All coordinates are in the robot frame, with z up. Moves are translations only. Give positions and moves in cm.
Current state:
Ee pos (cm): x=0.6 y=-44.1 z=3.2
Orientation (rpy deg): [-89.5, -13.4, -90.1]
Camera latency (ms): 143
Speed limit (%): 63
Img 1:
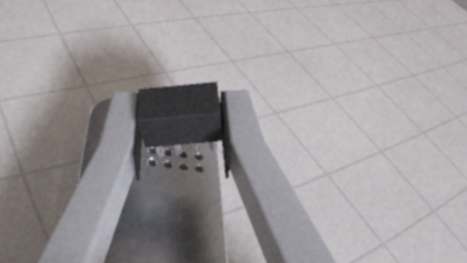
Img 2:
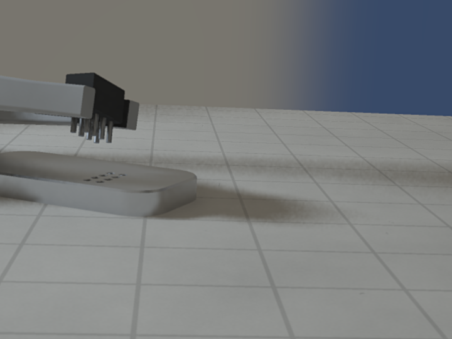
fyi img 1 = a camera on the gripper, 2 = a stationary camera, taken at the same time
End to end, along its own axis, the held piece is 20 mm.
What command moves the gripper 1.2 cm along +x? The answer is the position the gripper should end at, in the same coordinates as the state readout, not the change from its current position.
x=1.8 y=-44.1 z=3.2
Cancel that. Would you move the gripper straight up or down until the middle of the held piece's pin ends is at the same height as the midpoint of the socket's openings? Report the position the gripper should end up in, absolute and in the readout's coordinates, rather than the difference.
x=0.6 y=-44.1 z=1.8
